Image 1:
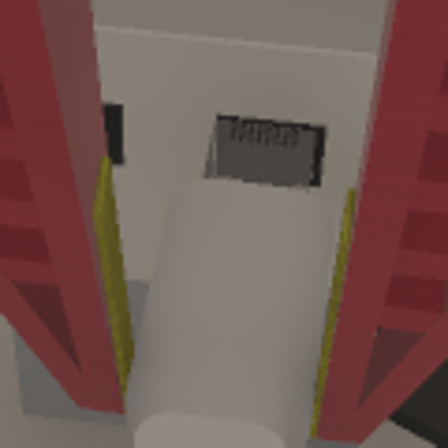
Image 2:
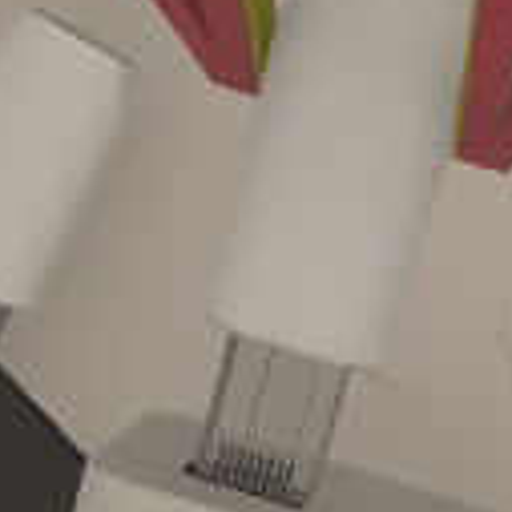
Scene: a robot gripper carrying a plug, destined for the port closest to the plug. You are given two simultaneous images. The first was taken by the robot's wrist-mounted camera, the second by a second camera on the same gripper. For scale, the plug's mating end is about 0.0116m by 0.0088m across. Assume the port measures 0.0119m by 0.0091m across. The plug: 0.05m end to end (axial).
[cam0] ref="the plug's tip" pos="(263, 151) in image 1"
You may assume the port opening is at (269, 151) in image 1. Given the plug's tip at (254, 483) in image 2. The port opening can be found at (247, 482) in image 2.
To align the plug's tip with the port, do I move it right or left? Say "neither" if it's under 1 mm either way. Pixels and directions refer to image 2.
neither

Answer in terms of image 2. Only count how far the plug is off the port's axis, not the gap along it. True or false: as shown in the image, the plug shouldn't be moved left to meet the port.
False
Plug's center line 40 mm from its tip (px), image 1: (222, 386)
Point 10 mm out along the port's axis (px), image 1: (261, 204)
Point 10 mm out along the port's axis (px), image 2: (273, 389)
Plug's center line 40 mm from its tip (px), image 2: (366, 83)
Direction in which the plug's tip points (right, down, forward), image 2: [-0.28, 0.91, 0.30]
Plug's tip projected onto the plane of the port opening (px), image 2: (254, 485)
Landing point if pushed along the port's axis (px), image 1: (263, 150)
